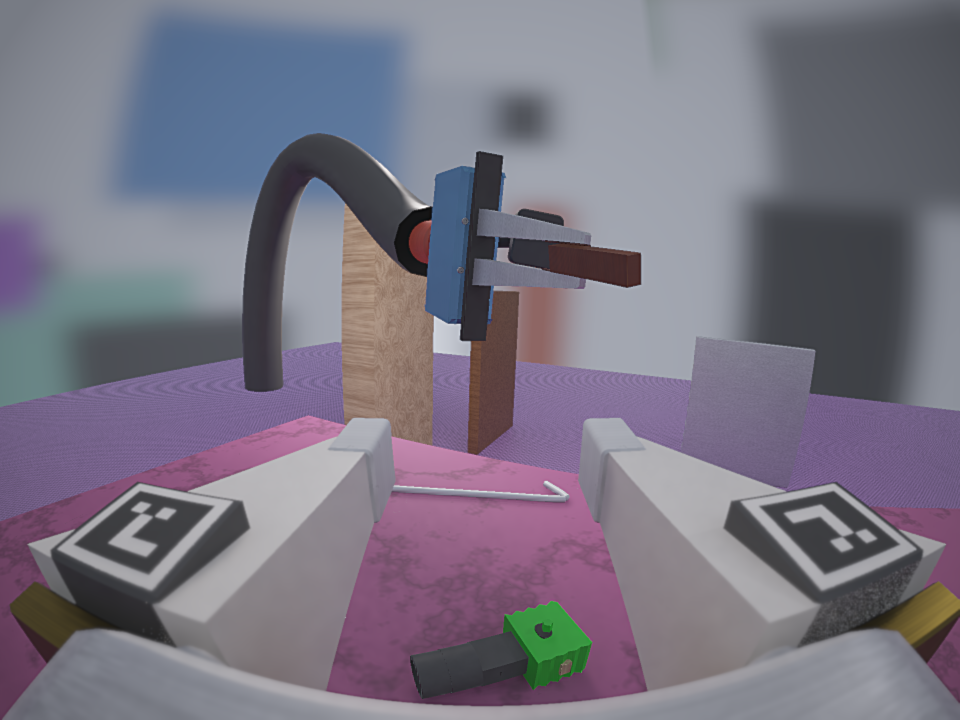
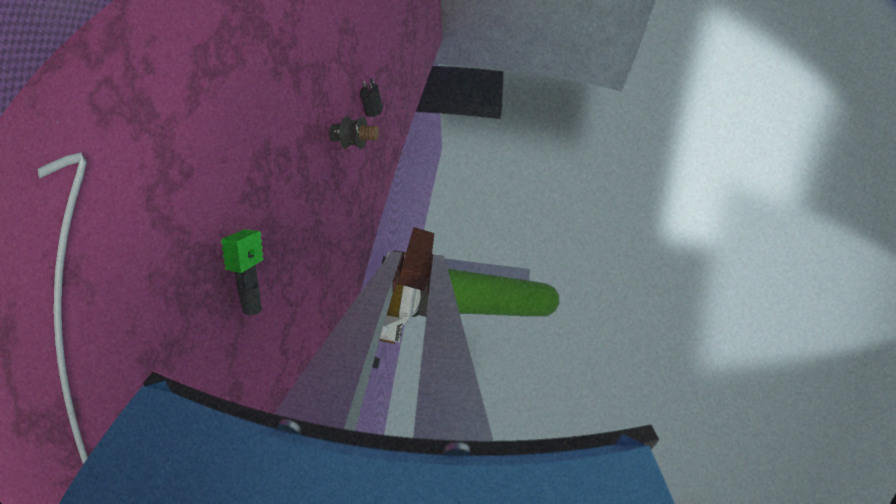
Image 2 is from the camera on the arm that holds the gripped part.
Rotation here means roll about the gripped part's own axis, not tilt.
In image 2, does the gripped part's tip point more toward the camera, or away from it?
away
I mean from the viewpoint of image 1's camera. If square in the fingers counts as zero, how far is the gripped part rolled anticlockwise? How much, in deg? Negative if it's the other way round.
12.8
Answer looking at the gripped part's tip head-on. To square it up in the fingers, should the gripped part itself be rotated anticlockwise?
no
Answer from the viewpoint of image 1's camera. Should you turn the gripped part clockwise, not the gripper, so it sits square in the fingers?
yes
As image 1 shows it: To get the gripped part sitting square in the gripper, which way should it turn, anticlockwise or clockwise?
clockwise
